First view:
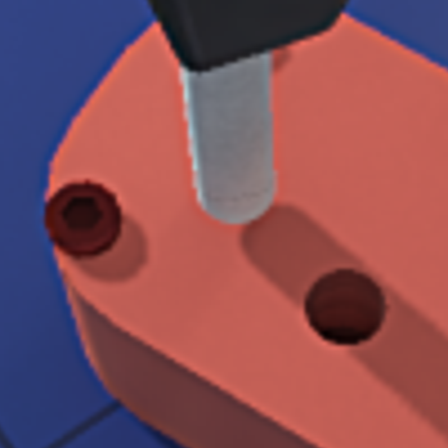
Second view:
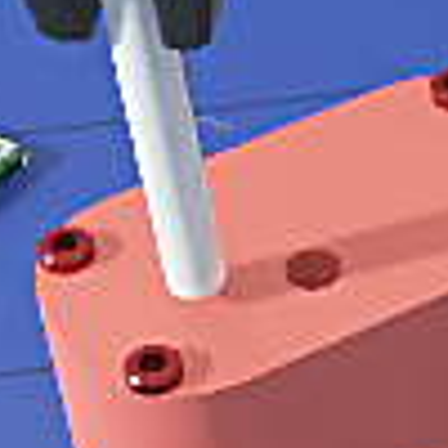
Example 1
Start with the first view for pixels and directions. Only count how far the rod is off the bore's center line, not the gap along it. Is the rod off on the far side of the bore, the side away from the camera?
Yes
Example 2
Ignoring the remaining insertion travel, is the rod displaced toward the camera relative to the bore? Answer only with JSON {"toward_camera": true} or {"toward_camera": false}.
{"toward_camera": false}
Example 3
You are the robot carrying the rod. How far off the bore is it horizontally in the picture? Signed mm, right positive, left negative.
-8.3 mm
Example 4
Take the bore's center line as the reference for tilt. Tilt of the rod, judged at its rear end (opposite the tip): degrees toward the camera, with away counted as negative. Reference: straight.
-2°
